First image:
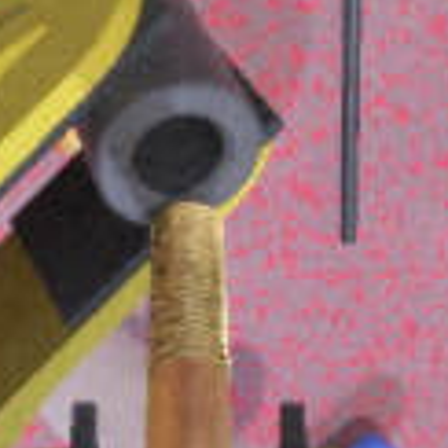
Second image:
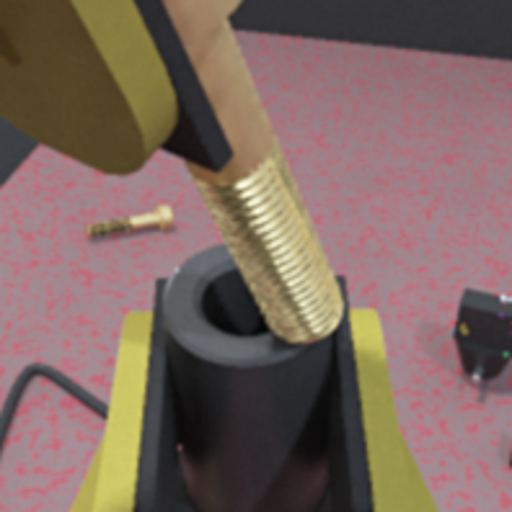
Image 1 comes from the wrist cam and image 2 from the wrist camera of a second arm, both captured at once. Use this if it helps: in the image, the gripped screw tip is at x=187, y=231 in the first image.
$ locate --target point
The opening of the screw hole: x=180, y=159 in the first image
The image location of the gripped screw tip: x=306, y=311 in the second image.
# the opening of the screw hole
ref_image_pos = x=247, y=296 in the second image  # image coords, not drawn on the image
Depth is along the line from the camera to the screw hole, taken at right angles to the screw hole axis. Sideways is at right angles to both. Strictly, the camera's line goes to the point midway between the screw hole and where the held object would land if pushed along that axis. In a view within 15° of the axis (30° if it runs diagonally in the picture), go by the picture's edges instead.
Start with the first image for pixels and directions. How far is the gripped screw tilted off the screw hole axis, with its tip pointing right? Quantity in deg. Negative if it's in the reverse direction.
13.4
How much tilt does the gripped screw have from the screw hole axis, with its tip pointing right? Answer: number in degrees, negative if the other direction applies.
13.4
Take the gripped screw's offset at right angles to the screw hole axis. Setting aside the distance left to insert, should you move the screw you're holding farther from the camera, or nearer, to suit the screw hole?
Nearer
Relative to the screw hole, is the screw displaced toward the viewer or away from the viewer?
Away from the viewer
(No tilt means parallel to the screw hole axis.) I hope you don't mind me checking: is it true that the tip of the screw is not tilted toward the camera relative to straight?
Yes
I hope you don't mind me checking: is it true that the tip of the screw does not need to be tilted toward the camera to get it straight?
No
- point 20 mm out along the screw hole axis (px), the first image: x=261, y=324
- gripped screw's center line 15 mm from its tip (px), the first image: x=188, y=346
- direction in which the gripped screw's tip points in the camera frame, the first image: [0.02, -0.61, 0.79]
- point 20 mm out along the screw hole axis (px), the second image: x=237, y=94
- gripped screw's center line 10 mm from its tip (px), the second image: x=271, y=237
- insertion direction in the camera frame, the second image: [0.04, 0.73, 0.68]
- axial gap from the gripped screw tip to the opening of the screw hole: 2 mm
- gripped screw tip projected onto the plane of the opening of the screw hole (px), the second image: x=305, y=328
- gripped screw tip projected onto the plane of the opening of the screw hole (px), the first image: x=181, y=216
